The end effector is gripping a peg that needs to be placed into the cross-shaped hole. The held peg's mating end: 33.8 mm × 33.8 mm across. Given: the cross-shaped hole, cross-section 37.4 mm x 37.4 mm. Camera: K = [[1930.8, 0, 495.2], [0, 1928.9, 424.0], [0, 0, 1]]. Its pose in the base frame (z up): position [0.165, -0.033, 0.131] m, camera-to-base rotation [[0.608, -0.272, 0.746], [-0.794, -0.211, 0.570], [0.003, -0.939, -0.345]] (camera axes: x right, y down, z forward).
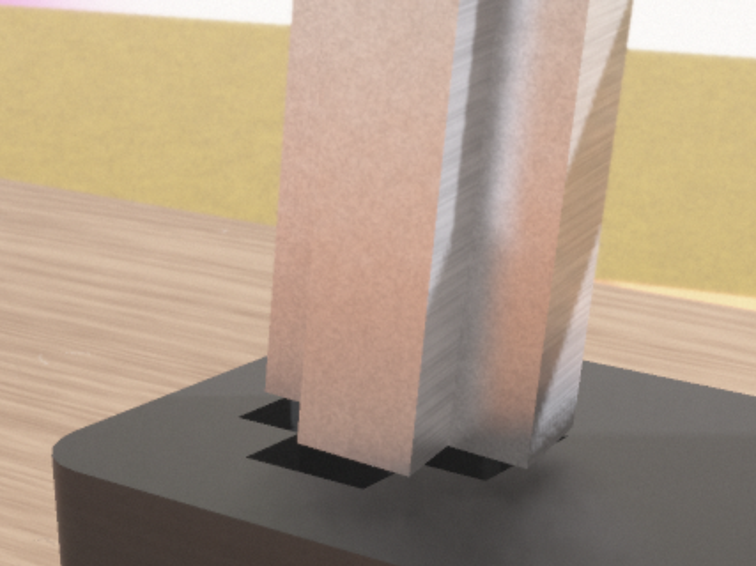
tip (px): [419, 409]
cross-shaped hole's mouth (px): [400, 426]
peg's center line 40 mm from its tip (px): [454, 78]
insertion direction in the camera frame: [0.00, 0.94, 0.34]
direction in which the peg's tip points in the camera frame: [-0.11, 0.90, 0.41]
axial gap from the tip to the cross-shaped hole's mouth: 4.6 mm
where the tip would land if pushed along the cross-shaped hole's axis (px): [419, 446]

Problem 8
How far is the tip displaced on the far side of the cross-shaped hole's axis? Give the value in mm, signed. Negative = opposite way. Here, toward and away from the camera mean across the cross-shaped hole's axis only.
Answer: -6.7

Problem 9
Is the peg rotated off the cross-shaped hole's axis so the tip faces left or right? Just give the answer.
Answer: left

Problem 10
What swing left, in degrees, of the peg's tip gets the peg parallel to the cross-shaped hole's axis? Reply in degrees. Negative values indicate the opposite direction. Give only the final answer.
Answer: -6

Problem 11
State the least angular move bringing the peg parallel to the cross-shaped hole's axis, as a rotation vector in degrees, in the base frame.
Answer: [-8, -1, 0]

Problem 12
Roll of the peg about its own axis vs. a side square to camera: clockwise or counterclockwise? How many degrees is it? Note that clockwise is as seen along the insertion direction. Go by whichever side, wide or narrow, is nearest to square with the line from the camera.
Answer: clockwise, 24°

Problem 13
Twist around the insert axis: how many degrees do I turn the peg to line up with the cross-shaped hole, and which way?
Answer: 11°, clockwise

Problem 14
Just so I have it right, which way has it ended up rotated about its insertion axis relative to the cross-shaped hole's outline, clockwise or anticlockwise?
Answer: Anticlockwise

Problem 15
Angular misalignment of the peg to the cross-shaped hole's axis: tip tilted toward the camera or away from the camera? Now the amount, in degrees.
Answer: away, 5°

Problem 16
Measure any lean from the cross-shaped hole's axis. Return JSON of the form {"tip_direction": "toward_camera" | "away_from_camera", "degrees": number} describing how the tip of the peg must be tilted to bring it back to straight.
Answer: {"tip_direction": "toward_camera", "degrees": 5}

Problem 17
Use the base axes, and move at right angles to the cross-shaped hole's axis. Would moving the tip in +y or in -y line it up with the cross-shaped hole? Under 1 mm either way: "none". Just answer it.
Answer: +y
